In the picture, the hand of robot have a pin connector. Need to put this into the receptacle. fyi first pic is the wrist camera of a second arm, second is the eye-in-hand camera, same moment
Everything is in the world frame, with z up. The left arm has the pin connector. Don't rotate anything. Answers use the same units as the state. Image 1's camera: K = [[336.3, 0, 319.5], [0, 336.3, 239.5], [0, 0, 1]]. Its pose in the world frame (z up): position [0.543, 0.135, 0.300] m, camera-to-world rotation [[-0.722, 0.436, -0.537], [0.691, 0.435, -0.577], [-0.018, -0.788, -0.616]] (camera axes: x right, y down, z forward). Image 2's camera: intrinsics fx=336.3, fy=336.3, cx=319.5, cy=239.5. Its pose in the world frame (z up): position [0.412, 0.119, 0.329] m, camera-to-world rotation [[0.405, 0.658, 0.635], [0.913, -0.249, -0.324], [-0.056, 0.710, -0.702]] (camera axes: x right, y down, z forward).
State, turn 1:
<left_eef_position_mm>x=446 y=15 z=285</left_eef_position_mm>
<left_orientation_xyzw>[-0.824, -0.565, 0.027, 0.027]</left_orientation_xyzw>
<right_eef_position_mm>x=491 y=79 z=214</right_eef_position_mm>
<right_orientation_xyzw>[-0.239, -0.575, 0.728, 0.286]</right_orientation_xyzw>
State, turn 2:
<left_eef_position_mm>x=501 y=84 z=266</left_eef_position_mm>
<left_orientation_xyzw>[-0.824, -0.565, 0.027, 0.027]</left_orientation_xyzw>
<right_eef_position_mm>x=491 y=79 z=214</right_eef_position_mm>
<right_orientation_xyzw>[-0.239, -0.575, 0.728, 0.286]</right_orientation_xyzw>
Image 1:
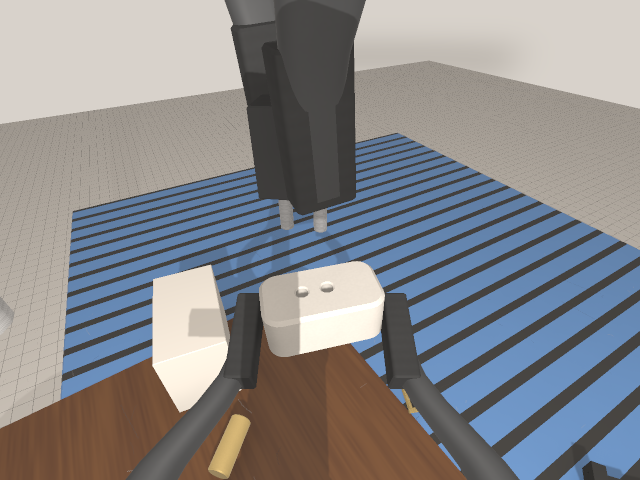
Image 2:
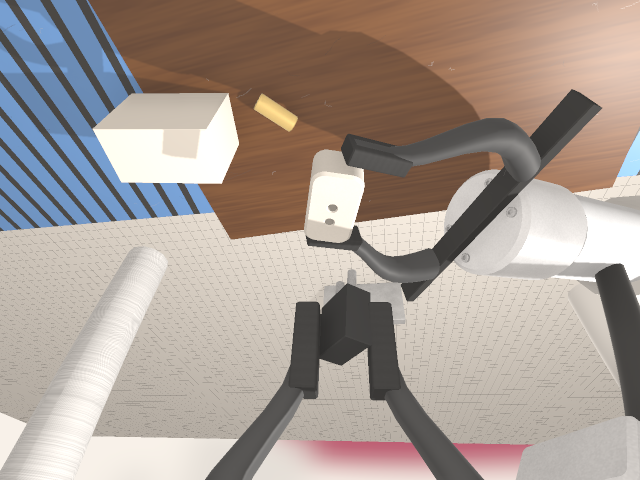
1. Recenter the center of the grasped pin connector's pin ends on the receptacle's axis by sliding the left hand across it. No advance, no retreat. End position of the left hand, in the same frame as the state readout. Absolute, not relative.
x=495 y=79 z=266

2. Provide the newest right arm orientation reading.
[-0.239, -0.575, 0.728, 0.286]
